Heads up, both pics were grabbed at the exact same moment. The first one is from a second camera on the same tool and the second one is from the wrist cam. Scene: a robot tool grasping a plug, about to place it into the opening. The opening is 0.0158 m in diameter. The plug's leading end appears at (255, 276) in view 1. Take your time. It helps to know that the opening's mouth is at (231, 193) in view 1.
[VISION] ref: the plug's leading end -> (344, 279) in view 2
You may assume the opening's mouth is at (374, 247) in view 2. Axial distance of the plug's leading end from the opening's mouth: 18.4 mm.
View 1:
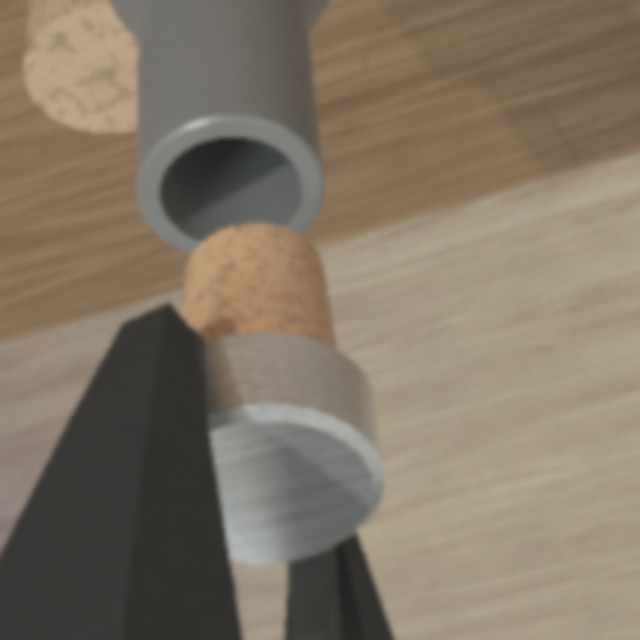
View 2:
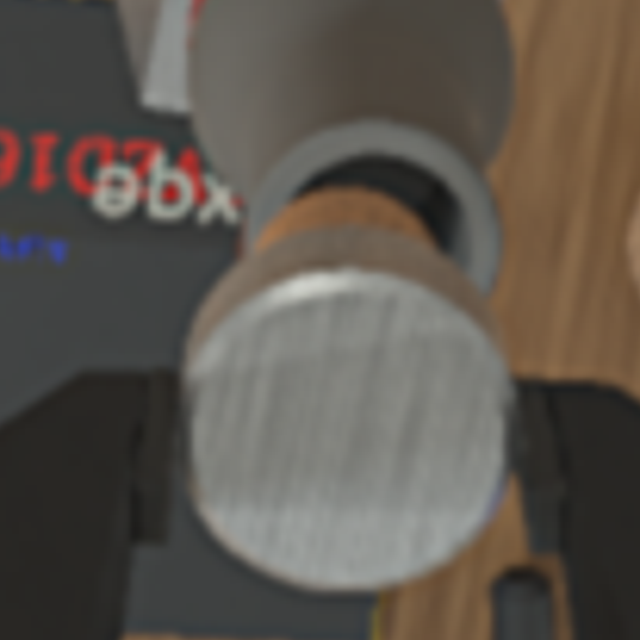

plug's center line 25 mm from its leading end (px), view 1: (262, 462)
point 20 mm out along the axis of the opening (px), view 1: (237, 321)
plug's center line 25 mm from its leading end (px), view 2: (347, 414)
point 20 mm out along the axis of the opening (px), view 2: (386, 338)
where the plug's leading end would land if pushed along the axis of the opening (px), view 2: (336, 199)
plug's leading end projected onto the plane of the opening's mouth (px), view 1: (248, 159)

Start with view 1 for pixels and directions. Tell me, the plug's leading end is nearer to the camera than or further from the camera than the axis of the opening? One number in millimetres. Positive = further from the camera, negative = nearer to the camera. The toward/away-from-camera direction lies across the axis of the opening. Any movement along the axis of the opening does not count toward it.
-4.6

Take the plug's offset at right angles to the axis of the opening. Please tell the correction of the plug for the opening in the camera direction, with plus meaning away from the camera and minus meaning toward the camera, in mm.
+4.6 mm

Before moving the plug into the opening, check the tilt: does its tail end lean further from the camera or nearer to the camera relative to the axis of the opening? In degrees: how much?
nearer, 1 degree

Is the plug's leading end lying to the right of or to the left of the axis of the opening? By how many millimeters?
right, 2.0 mm

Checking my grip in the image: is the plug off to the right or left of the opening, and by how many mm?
Right, 2.0 mm

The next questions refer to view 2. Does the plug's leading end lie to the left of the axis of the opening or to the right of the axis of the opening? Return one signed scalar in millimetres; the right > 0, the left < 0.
-2.6
